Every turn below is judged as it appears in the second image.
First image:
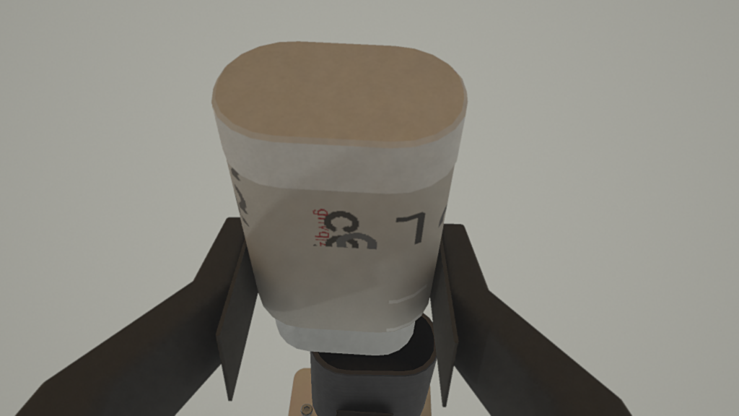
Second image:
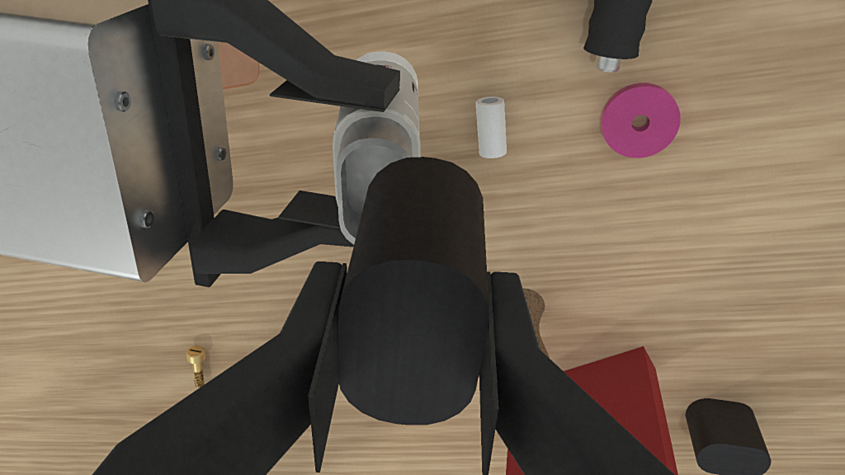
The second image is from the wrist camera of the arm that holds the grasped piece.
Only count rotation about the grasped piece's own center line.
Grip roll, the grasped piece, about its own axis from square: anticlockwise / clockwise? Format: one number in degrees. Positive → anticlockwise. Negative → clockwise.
-3
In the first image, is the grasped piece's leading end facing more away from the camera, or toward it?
Toward
